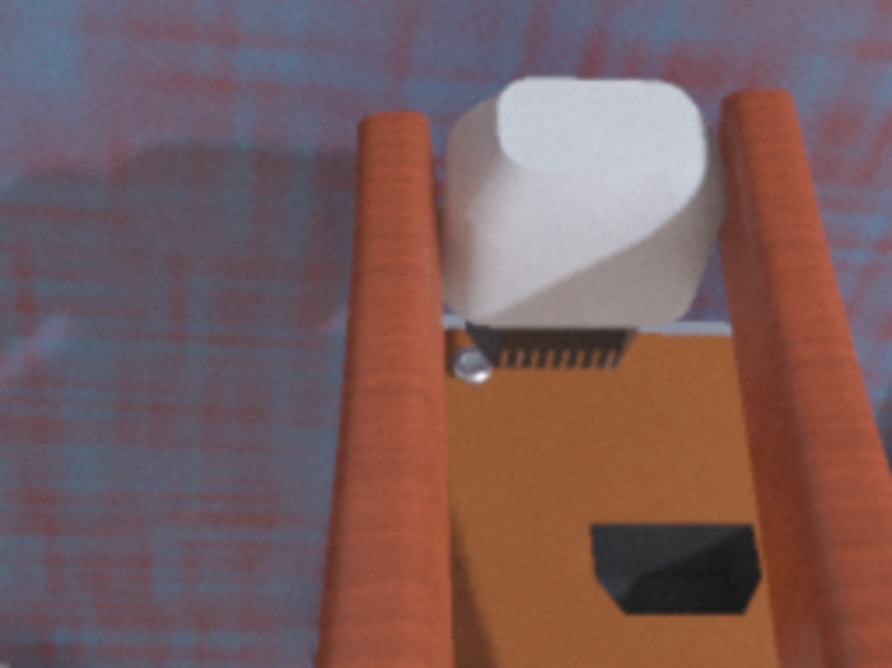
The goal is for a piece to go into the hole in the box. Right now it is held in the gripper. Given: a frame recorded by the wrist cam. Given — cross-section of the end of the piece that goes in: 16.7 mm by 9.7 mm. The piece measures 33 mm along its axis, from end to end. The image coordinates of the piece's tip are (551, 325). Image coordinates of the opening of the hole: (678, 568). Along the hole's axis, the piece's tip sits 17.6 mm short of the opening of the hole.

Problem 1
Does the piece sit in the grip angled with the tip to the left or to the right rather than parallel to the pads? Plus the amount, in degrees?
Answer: left, 8 degrees

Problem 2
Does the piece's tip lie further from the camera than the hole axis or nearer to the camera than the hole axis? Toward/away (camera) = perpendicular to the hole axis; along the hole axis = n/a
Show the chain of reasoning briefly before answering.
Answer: Tip at (551, 325), hole at (678, 568)
Gap along the axis ≈ 17.6 mm
Pushed straight in, it lands at (529, 427)
Its miss has a component of 89.5 px further from the camera
Scale that way ≈ 8.34 px/mm
Offset = 89.5 / 8.34 = 10.7 mm
Answer: further

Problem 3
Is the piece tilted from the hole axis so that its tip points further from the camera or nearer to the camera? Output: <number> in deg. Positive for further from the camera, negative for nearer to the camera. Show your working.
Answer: If it were straight, the piece would be seen about 38° from end-on
It's seen about 30° from end-on
Its back end leans 38 - 30 = 8° nearer to the camera, so its tip points further from the camera
Answer: 8
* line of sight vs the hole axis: 31 degrees
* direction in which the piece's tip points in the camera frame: [-0.12, 0.56, 0.82]
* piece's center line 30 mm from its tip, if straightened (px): (599, 105)
